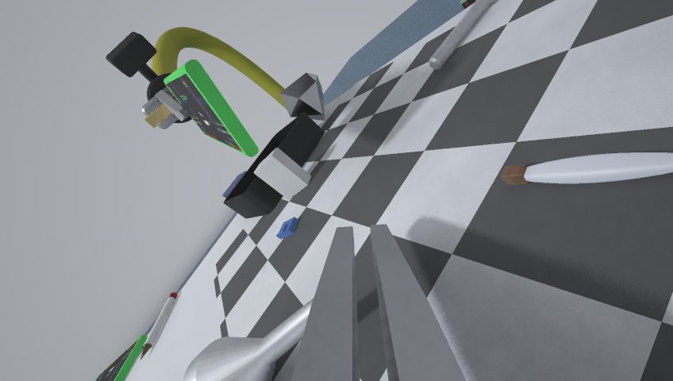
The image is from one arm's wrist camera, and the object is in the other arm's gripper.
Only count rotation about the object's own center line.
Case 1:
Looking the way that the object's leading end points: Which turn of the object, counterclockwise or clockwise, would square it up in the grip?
clockwise
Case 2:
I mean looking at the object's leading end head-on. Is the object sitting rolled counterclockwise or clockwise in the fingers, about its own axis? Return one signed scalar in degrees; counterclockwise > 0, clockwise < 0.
-8
